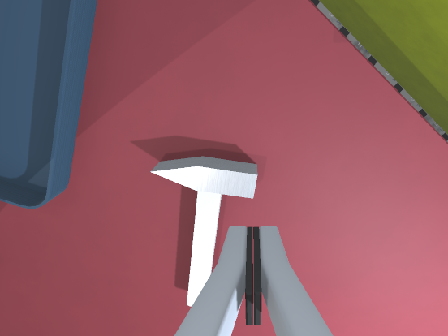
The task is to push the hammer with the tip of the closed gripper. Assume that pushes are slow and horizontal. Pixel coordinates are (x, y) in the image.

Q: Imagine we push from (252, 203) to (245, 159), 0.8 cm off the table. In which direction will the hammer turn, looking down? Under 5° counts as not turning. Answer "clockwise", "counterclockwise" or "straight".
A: counterclockwise

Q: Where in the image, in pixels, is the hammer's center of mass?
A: (214, 183)
